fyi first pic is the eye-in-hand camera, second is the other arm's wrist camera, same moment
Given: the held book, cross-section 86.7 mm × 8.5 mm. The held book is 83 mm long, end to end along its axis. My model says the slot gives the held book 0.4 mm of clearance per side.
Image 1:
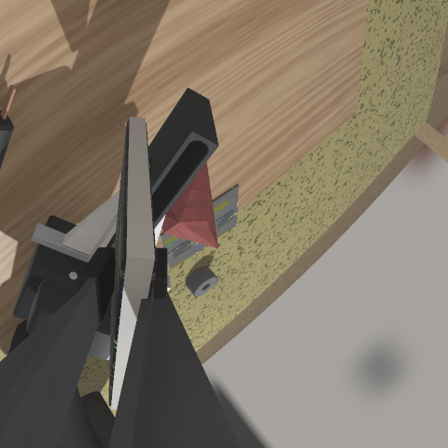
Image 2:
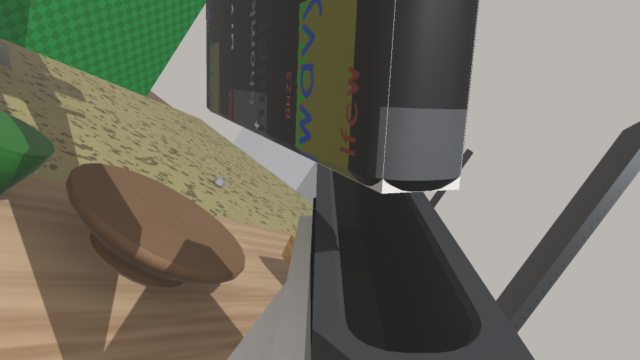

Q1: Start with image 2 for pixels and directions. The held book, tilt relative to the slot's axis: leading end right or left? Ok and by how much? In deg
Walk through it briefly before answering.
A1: Leading end at [268, 129]
10 mm back along its center line: [269, 63]
If it were straight, that would be at [265, 63]
The difference has a component of 2.9 px right
At about 6.6 px/mm, that's 2.9 / 6.6 = 0.4 mm
Its back end leans asin(0.4 / 10) = 2° that way, so its leading end points left
So: 2° left

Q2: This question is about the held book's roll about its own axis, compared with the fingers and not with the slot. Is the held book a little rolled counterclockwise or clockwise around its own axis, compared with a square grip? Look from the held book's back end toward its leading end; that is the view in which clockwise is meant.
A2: Clockwise

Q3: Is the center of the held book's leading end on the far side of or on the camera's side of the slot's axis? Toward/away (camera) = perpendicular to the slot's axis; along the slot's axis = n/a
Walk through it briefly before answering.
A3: Image 2: leading end at [268, 129], slot at [361, 165]
Image 1: leading end at [127, 202], slot at [153, 208]
Let g be the gap along the axis, d the offset away from image 2's camera, and s the offset to the right in image 2
s ≈ -14.7 mm
In image 2 it looks 5.3 mm out along the axis: 0.96 g + 0.27 d + 0.03 s = 5.3
In image 1 it looks -2.1 mm out along the axis: 0.64 g - 0.69 d + 0.33 s = -2.1
Solving: g = 5.6 mm, d = 1.2 mm
So: Far side

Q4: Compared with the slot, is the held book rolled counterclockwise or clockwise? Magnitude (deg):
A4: 21° counterclockwise

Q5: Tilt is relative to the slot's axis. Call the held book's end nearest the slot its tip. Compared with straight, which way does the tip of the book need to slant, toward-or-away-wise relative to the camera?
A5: Away from the camera

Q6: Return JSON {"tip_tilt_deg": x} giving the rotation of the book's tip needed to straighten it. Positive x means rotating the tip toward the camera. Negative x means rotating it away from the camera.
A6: {"tip_tilt_deg": -6}
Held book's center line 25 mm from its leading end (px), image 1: [126, 236]
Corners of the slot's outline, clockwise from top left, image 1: [193, 139], [210, 148], [124, 261], [110, 255]
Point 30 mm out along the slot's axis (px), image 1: [151, 252]
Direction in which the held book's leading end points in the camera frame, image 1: [-0.06, -0.66, 0.75]
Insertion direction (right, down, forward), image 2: [0.00, 0.96, 0.29]
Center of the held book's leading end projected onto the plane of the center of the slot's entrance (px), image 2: [269, 163]
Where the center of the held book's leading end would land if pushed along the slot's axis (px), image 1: [128, 195]
